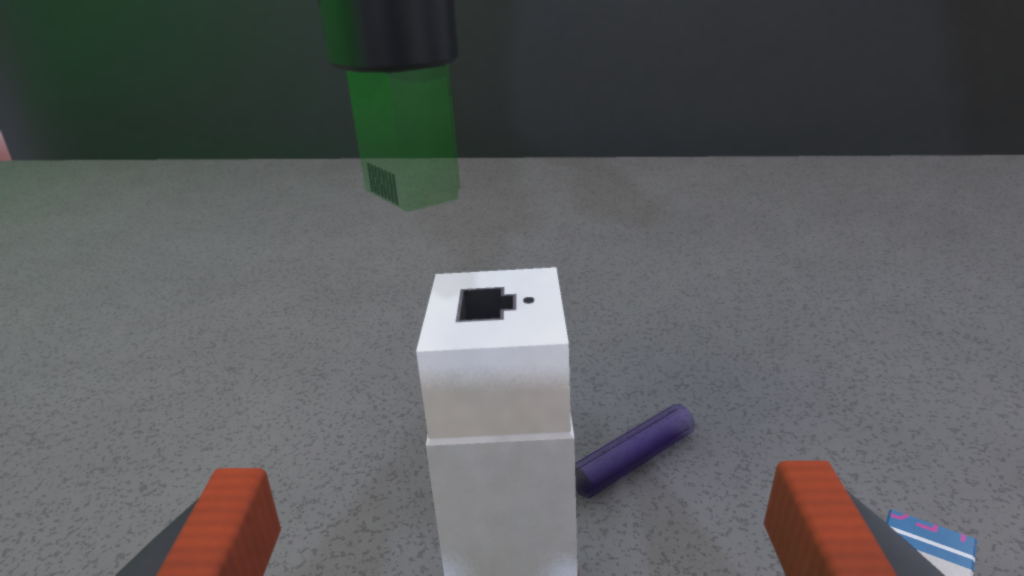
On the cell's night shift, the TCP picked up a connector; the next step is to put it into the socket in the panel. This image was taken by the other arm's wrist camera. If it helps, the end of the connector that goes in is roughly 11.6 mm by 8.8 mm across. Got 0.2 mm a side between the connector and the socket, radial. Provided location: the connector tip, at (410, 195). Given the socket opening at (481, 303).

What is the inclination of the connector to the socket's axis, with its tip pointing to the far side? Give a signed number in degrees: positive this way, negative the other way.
0
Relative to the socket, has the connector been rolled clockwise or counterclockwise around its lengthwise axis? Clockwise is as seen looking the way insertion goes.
Counterclockwise
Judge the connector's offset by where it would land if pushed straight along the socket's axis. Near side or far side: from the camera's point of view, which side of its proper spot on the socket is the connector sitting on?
Near side
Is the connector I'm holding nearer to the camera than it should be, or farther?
It's nearer than it should be.
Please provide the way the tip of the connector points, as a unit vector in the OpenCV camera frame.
[0.06, 0.90, 0.42]
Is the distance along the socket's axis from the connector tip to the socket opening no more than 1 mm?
No
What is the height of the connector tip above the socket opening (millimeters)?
29.2 mm
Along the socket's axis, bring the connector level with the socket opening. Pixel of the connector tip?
(436, 399)
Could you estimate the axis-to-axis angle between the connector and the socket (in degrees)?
0 degrees
